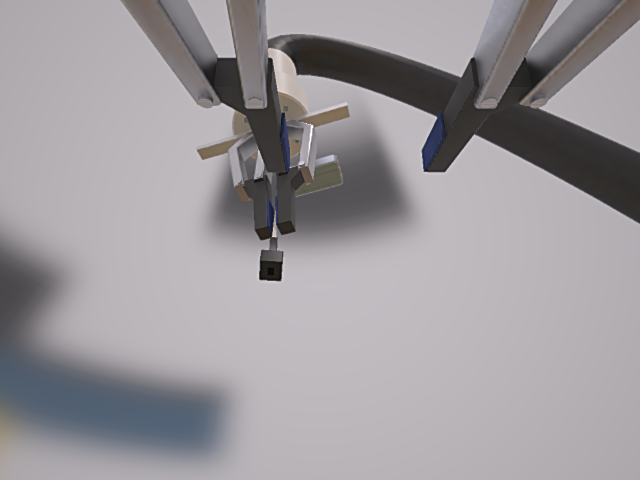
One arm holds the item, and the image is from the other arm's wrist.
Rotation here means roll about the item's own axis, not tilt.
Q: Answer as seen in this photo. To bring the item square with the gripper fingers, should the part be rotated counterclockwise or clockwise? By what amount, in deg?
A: counterclockwise, 22 deg
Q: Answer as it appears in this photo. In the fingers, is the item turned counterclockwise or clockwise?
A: clockwise
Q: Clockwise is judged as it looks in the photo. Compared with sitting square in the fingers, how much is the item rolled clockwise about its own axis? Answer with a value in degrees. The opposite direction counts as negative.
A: 22
